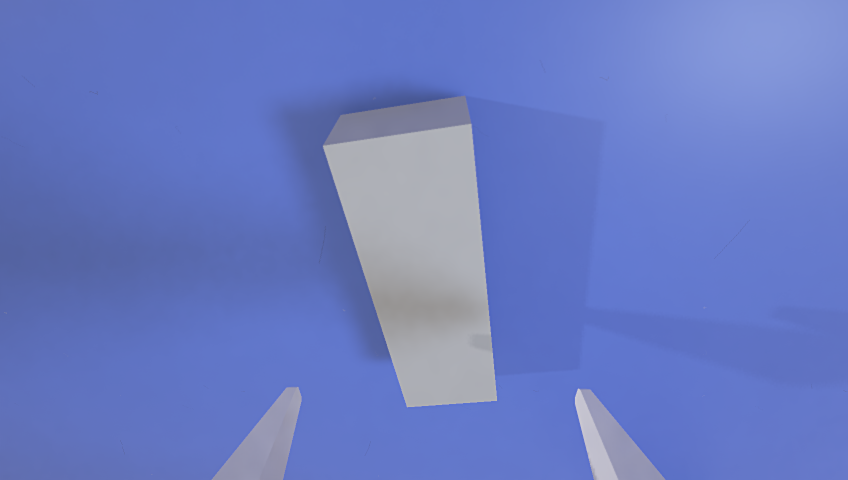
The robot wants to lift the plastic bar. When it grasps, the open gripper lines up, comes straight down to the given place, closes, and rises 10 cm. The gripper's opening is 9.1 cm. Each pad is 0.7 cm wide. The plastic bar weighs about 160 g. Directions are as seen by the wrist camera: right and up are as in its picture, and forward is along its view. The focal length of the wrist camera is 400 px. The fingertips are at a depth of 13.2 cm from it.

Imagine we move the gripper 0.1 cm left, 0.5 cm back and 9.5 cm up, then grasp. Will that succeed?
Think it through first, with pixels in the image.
Open fingertips: (291, 101) and (578, 97)
Their height above the table: 1.2 cm
Way in: clear.
The fingers overlap it by 1.6 cm from their tips.
They meet a corner or a slope.
That's too steep for friction to hold.
Answer: No.

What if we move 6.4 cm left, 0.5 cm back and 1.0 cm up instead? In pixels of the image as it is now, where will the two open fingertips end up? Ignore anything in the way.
(94, 366) and (377, 367)

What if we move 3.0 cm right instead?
(389, 391) and (668, 393)

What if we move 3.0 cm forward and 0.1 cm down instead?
(322, 367) and (548, 368)

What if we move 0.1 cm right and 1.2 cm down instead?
(301, 426) and (578, 429)

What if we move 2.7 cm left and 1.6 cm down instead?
(219, 438) and (494, 441)

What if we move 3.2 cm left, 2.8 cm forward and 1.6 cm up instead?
(242, 325) and (468, 326)

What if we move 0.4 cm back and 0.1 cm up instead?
(295, 394) and (581, 396)
